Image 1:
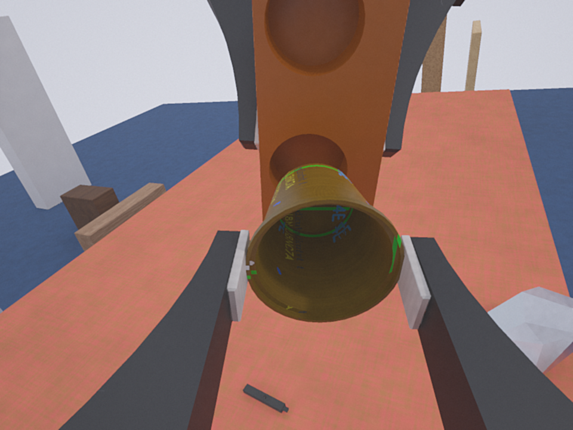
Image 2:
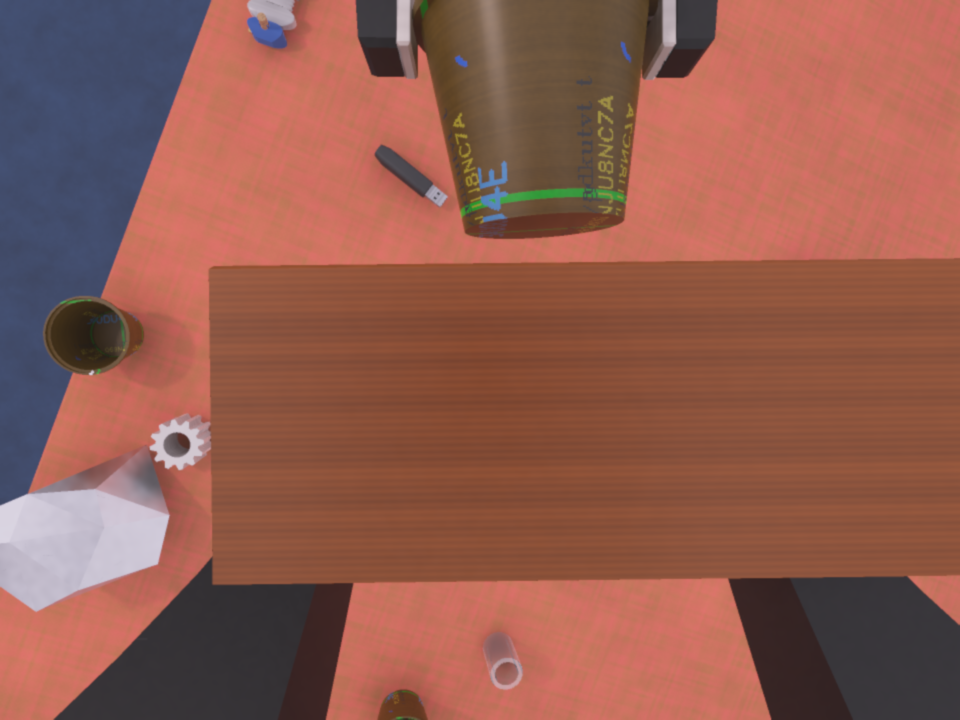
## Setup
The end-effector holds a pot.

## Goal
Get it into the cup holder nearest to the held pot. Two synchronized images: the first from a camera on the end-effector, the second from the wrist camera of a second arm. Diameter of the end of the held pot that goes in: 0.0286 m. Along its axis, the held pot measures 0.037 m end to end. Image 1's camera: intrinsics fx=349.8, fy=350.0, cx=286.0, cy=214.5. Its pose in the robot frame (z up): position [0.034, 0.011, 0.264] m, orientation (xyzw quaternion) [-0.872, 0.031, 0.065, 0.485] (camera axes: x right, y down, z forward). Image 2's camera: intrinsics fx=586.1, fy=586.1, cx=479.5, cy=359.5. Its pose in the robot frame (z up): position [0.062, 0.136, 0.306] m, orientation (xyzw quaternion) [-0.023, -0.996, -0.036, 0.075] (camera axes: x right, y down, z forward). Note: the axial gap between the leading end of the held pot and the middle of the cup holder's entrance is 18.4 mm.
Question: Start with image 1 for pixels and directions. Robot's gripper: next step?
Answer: Tilt the pot's tail end 3° left and 4° farther from the camera, pivoting on its leading end. Move the pot 1.8 mm left and 1.9 mm closer to the camera. Then slide it straight in.
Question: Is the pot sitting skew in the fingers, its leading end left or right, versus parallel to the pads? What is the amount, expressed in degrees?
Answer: 4° left
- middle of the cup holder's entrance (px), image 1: (307, 171)
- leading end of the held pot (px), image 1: (313, 200)
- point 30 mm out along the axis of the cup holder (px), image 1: (309, 215)
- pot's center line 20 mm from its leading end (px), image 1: (318, 232)
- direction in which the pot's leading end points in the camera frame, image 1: [-0.01, -0.53, 0.85]
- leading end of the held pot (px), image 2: (543, 227)
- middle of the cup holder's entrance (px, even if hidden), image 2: (556, 328)
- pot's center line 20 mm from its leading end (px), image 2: (537, 114)
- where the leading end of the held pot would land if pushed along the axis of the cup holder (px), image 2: (544, 328)
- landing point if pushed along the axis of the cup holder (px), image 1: (312, 174)
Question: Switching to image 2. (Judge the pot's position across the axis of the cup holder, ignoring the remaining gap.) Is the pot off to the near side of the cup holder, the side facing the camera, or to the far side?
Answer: far
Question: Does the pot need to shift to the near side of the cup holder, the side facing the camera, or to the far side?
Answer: near
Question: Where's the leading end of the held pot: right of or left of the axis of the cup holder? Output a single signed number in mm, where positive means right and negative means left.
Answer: -2.2
